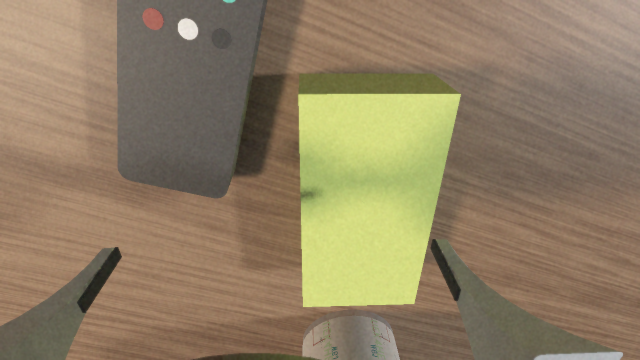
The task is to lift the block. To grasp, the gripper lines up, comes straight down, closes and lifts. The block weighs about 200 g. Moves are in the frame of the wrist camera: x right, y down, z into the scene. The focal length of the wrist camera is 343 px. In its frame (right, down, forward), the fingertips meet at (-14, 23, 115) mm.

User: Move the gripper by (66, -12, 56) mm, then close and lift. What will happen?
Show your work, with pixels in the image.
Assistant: Open fingertips: (319, 203) and (524, 199)
Their height above the table: 16 mm
Way in: a finger hits the block at (320, 226).
Answer: A finger hits the block on the way in.
